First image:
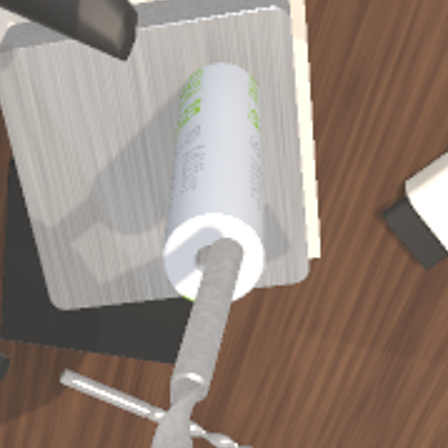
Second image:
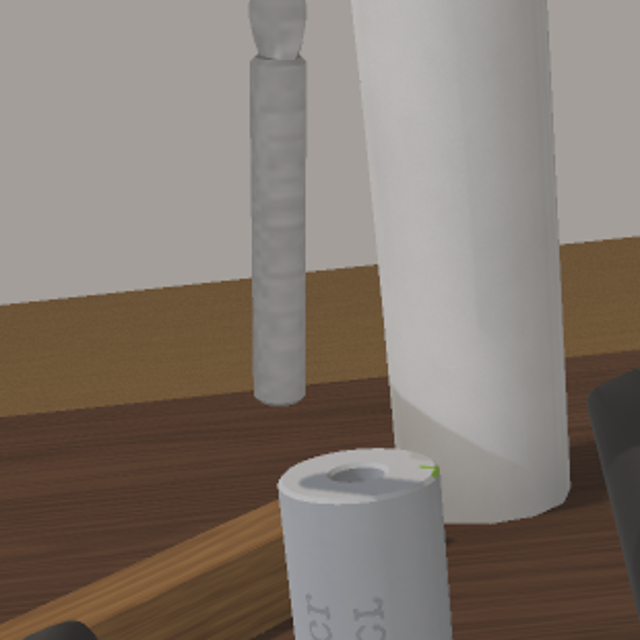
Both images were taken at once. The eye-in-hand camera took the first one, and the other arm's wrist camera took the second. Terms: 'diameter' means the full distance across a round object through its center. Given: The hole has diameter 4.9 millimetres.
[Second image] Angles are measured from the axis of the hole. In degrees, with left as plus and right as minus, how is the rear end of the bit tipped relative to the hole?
-6°

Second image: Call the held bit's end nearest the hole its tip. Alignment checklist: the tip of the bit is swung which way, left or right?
left

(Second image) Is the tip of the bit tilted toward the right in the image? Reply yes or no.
no

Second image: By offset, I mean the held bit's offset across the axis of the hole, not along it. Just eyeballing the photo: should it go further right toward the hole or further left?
It should go further right.

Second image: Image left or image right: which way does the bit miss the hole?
Image left

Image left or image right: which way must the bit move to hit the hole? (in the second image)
Image right

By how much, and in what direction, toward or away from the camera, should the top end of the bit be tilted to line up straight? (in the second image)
7° away from the camera
